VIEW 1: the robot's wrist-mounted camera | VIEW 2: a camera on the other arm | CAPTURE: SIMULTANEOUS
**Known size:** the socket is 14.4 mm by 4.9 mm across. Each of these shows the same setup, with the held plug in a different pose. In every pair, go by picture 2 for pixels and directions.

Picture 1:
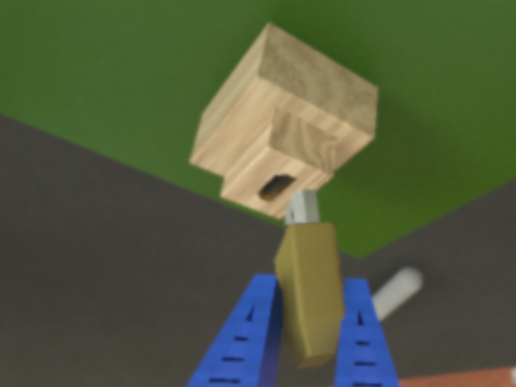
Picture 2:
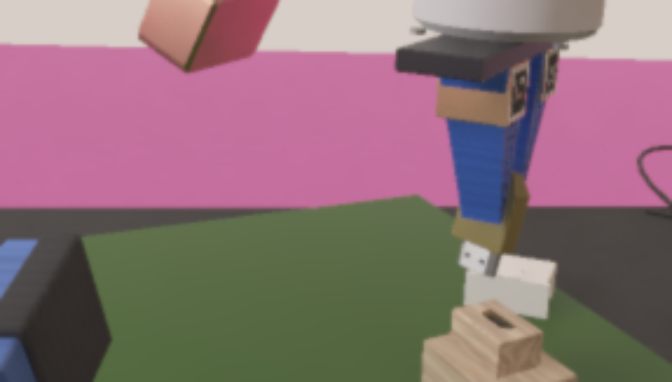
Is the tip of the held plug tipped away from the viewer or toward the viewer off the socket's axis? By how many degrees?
9.0 deg toward

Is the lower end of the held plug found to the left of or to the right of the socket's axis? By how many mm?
8.4 mm left

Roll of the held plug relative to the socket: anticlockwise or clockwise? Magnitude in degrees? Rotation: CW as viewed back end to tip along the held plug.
18.7 deg anticlockwise

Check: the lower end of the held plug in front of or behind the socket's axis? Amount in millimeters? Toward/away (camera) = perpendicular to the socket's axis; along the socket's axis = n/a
11.7 mm behind

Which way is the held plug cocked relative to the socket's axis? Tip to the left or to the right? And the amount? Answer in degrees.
10.8 deg left

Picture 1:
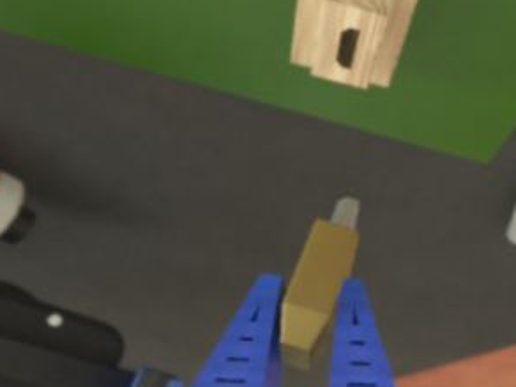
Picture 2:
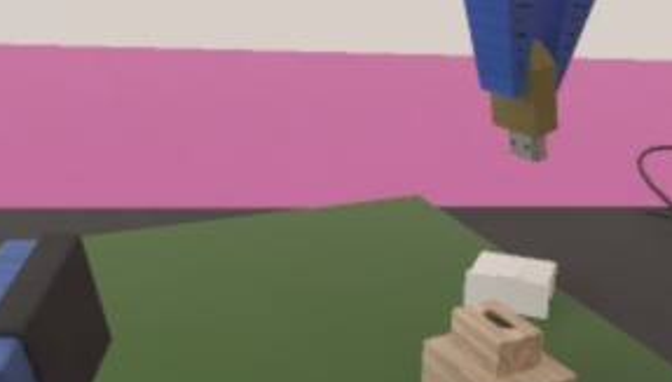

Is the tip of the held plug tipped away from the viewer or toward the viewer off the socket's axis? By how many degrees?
5.8 deg away

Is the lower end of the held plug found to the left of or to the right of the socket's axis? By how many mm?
4.4 mm right

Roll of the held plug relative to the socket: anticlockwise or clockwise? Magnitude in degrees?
4.8 deg anticlockwise

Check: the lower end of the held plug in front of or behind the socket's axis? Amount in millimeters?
4.6 mm behind

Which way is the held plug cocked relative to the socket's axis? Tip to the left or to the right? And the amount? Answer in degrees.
8.3 deg right
